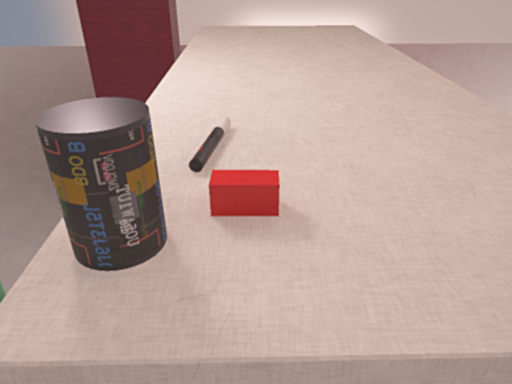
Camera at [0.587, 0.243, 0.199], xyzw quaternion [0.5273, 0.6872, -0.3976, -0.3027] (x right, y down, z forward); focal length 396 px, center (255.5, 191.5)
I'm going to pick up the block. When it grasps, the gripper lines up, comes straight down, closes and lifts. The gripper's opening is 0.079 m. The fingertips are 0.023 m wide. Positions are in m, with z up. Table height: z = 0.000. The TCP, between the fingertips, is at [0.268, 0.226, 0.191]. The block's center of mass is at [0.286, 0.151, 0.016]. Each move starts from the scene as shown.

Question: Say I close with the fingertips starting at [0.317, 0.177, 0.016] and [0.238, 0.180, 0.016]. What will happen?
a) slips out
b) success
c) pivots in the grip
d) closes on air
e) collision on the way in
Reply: b

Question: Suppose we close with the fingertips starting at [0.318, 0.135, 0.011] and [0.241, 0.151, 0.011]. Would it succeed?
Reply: Yes.

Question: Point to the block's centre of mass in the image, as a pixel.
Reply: [245, 192]
